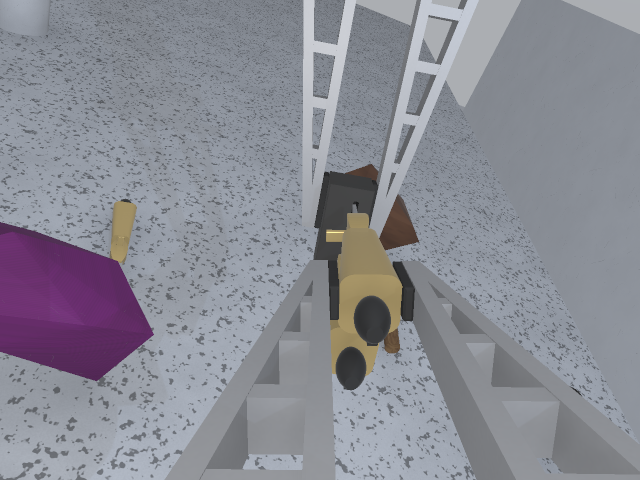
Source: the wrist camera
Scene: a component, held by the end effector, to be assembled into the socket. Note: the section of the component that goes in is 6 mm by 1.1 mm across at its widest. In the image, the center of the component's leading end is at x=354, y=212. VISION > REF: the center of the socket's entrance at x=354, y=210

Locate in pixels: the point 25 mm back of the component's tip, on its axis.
x=358, y=240

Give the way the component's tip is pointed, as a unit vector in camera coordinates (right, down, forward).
[0.01, -0.36, 0.93]

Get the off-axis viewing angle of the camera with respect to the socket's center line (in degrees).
20.4

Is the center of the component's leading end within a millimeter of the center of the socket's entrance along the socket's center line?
No

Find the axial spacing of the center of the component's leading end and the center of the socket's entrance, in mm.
6.0

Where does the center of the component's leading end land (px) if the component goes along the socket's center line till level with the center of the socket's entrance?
x=353, y=206

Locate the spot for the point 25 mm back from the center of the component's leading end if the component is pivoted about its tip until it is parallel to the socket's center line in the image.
x=358, y=243

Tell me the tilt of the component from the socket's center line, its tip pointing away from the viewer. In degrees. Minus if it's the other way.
+1.8

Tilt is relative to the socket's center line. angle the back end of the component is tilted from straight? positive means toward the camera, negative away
+1.8°

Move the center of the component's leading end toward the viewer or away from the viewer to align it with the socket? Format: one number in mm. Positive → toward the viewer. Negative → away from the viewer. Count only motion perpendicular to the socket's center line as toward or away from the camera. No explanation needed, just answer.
-1.6

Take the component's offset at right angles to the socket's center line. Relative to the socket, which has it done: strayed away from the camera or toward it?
toward

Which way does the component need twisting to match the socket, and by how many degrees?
Clockwise, 9.6°

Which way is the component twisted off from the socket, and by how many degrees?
Counterclockwise, 9.6°
